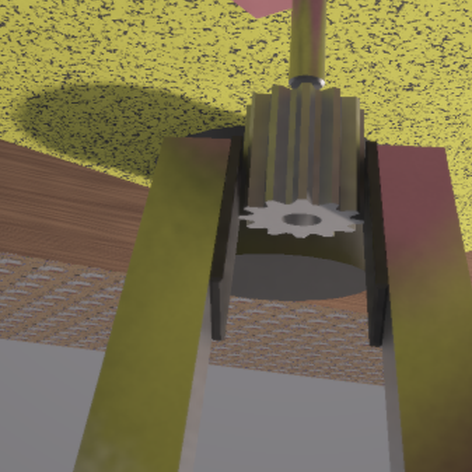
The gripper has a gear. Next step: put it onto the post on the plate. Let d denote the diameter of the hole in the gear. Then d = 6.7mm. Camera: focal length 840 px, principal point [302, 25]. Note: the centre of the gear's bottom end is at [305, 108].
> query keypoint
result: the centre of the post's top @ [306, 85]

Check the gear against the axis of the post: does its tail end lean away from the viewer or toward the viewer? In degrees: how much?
0°
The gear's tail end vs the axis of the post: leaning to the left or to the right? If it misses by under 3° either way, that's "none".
none
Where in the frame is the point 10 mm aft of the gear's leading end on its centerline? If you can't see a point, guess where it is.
[303, 162]
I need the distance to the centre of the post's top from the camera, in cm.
15.0 cm
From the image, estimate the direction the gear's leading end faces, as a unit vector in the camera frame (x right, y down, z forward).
[0.04, -0.86, 0.50]
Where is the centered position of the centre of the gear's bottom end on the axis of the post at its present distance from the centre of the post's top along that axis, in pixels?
[305, 108]
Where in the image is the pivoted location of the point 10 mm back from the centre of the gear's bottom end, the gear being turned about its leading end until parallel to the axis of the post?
[303, 162]
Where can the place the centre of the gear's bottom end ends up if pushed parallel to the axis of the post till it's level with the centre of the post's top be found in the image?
[306, 85]
